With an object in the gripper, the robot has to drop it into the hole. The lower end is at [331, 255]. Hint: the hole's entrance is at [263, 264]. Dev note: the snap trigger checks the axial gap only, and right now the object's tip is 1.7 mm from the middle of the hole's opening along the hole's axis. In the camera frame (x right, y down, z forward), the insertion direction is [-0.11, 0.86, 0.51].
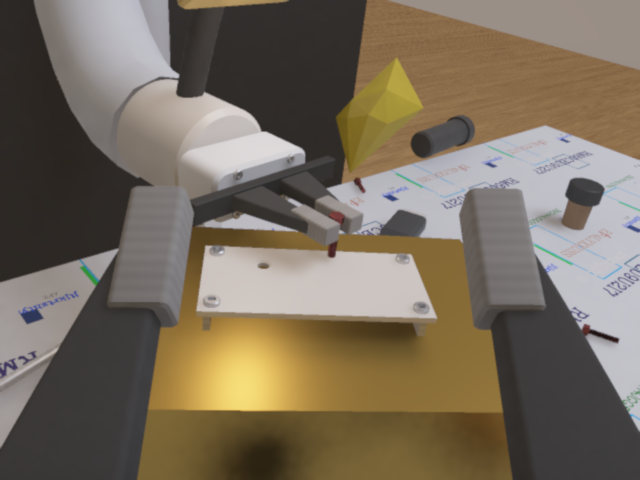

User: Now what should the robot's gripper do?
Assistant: Shift the object 30.1 mm left and 10.4 mm towards the camera. Then push it straight in.

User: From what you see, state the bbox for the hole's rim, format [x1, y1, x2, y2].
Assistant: [257, 261, 269, 267]

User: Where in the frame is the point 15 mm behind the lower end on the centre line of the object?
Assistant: [335, 227]

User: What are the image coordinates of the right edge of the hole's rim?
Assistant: [269, 265]

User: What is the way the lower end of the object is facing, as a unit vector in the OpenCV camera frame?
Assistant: [-0.11, 0.86, 0.51]

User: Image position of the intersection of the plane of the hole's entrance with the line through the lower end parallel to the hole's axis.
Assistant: [330, 259]
